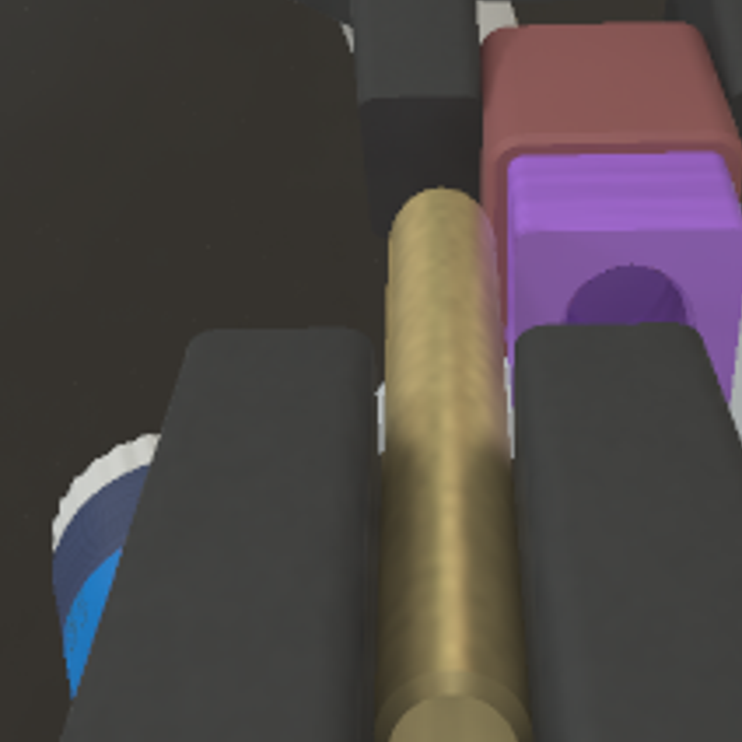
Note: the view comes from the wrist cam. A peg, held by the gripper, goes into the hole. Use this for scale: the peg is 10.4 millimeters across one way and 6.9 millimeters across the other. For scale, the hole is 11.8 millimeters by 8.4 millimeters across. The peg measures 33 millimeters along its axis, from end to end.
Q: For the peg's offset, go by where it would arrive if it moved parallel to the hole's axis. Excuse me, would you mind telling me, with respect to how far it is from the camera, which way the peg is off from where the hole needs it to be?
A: Too near the camera
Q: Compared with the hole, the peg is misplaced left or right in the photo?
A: Left
